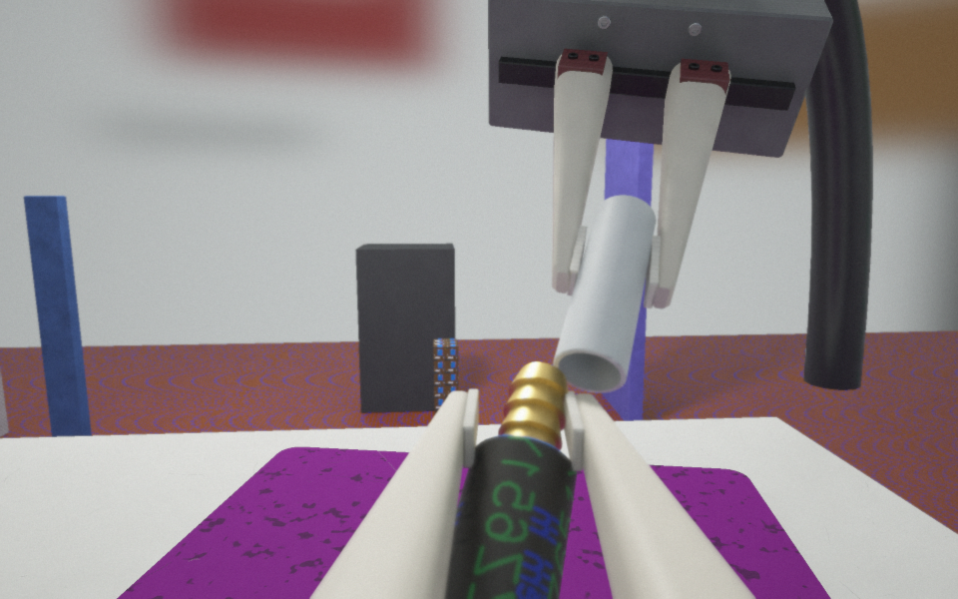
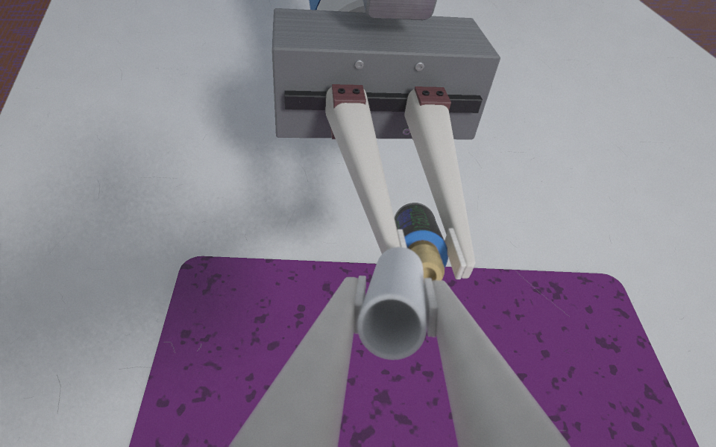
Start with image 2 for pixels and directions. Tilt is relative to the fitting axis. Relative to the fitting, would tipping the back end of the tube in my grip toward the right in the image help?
Yes

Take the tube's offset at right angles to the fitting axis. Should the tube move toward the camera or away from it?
away

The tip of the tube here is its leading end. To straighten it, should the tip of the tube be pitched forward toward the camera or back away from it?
The tip should be pitched forward toward the camera.

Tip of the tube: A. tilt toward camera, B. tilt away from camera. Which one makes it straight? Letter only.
A

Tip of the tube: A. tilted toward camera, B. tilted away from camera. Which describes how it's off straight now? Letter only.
B

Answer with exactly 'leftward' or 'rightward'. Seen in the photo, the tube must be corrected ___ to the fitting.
rightward

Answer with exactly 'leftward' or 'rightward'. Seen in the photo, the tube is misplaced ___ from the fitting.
leftward

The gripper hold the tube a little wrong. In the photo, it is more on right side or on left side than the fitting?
Left side
